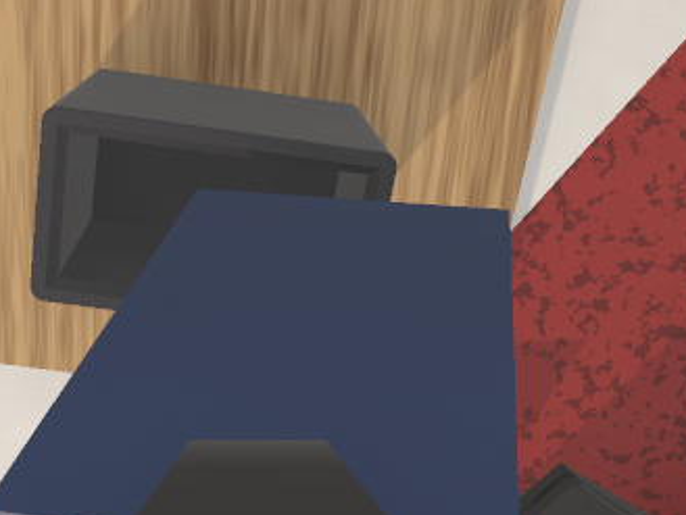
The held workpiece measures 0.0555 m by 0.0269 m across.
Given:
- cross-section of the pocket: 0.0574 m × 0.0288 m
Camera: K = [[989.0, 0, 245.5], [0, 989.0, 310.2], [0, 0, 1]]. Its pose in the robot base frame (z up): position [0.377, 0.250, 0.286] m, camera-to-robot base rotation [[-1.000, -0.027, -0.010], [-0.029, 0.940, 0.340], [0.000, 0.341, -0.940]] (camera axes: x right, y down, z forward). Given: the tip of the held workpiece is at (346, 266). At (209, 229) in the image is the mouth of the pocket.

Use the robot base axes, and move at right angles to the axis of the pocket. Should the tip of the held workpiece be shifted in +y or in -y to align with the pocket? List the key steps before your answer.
Move right ≈ -25.0 mm, along [-0.99, -0.14, 0.00]
Move away from the camera ≈ -6.8 mm, along [-0.14, 0.99, 0.00]
y: -25.0 × -0.14 + -6.8 × 0.99 = -3.2 mm
Answer: -y

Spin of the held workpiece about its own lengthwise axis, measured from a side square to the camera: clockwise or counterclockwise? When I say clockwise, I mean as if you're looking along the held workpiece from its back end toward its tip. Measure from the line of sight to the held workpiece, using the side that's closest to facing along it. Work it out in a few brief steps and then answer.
Across its tip, its midline runs from (201, 254) to (501, 278)
Square to the camera, that would run from (203, 226) to (494, 307)
So it's rolled about 12° counterclockwise
Answer: Counterclockwise

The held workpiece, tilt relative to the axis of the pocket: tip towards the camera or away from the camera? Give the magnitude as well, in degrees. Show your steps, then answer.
If it were straight, the held workpiece would be seen about 18° from end-on
It's seen about 27° from end-on
Its back end leans 27 - 18 = 9° away from the camera, so its tip points towards the camera
Answer: 9° towards

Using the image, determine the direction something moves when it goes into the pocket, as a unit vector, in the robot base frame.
[0.00, 0.00, -1.00]

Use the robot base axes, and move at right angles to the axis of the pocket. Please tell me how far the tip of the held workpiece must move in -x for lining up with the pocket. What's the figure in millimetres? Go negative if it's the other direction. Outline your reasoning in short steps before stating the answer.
Move right ≈ -25.0 mm, along [-0.99, -0.14, 0.00]
Move away from the camera ≈ -6.8 mm, along [-0.14, 0.99, 0.00]
x: -25.0 × -0.99 + -6.8 × -0.14 = 25.7 mm
Answer: -25.7

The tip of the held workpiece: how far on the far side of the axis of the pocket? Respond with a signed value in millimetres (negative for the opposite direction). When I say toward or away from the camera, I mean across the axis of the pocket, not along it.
6.8

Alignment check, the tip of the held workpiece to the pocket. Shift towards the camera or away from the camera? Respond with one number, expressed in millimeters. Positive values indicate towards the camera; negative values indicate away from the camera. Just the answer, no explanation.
6.8

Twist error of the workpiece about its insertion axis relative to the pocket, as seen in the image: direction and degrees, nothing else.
counterclockwise 8°

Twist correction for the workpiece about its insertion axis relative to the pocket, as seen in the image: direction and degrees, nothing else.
clockwise 8°

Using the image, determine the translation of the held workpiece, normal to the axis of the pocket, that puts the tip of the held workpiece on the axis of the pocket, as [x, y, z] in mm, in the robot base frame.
[25.7, -3.3, 0.0]

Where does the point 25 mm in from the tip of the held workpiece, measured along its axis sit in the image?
(327, 334)

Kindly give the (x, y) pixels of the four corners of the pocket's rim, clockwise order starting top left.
(67, 134), (369, 177), (342, 317), (55, 279)

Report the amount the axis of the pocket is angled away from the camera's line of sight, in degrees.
15

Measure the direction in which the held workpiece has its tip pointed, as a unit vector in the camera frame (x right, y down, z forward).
[0.21, -0.48, 0.85]

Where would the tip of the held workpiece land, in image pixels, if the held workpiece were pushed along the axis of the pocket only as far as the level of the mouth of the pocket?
(341, 249)

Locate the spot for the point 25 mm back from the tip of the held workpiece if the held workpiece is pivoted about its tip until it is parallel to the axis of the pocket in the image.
(361, 312)
